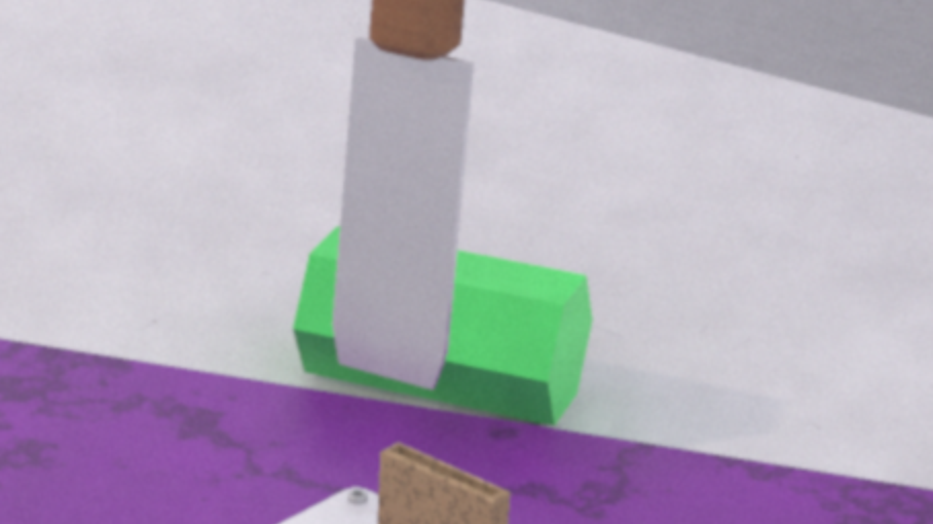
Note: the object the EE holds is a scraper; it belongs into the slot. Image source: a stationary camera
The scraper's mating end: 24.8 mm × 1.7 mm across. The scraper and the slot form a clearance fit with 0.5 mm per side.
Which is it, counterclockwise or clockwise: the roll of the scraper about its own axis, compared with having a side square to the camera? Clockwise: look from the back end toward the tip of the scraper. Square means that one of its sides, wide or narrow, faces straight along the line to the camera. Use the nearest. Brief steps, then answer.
Across its tip, its midline runs from (340, 363) to (433, 388)
Square to the camera, that would run from (333, 371) to (439, 380)
So it's rolled about 27° clockwise
Final answer: Clockwise
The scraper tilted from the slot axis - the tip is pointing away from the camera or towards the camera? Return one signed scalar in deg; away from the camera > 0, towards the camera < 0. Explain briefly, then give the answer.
Tip at (386, 375)
50 mm back along its center line: (407, 132)
If it were straight, that would be at (398, 139)
The difference has a component of 8.5 px away from the camera
At about 1.98 px/mm, that's 8.5 / 1.98 = 4.3 mm
Its back end leans asin(4.3 / 50) = 5° that way, so its tip points towards the camera
Final answer: -5
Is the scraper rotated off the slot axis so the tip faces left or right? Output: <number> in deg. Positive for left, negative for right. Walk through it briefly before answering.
Tip at (386, 375)
50 mm back along its center line: (407, 132)
If it were straight, that would be at (398, 139)
The difference has a component of 7.5 px right
At about 5.24 px/mm, that's 7.5 / 5.24 = 1.4 mm
Its back end leans asin(1.4 / 50) = 2° that way, so its tip points left
Final answer: 2
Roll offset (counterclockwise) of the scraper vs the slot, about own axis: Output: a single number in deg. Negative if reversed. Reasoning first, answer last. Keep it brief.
Across its tip, its midline runs from (340, 363) to (433, 388)
Matched to the slot, that would run from (346, 360) to (427, 391)
So it's rolled about 12° counterclockwise
Final answer: 12
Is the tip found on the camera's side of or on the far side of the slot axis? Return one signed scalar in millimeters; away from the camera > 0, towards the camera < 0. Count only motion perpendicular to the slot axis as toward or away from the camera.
7.9
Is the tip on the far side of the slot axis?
Yes
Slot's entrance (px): (444, 470)
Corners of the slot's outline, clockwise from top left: (390, 450), (399, 445), (501, 491), (492, 496)
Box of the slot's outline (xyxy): [390, 445, 501, 496]
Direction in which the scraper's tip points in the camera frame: [-0.08, 0.96, 0.26]
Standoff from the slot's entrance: 15.8 mm
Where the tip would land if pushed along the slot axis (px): (382, 447)
